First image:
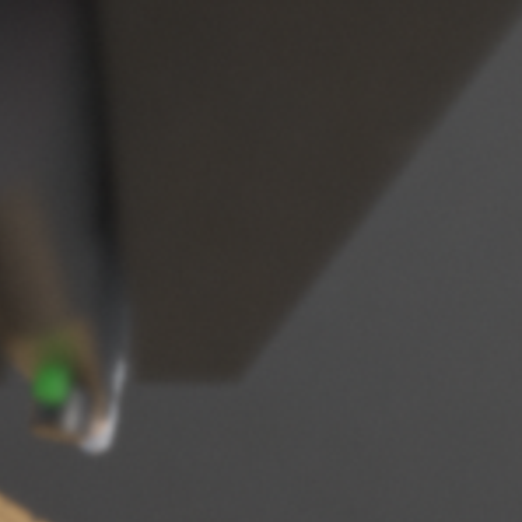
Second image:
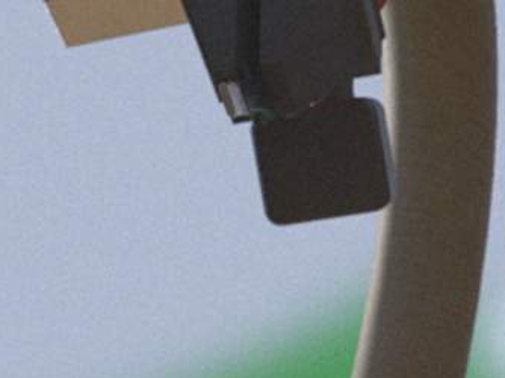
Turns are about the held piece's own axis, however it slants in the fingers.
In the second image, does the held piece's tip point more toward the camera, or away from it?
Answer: toward

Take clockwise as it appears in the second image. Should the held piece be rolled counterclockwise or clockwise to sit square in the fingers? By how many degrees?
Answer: 10° clockwise
